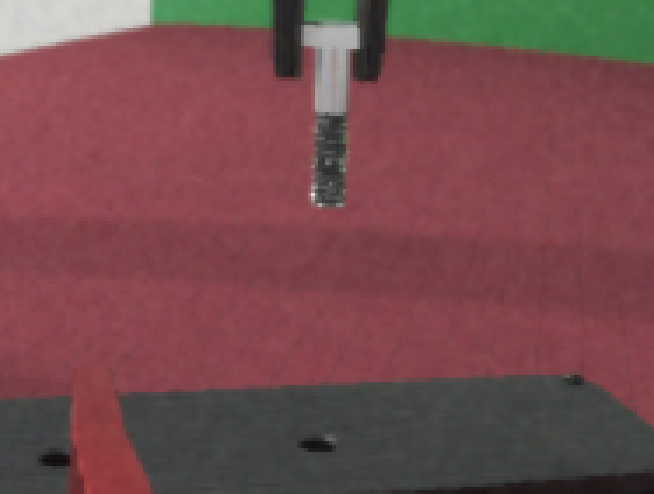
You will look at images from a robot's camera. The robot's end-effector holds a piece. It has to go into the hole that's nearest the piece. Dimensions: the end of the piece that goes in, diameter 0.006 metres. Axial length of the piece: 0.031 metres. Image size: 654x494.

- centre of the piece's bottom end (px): [328, 205]
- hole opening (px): [317, 442]
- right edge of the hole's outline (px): [335, 444]
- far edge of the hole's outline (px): [317, 435]
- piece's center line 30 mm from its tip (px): [333, 28]
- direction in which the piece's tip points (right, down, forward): [0.01, 0.93, 0.36]
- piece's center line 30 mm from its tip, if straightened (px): [336, 28]
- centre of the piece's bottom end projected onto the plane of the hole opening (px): [311, 442]
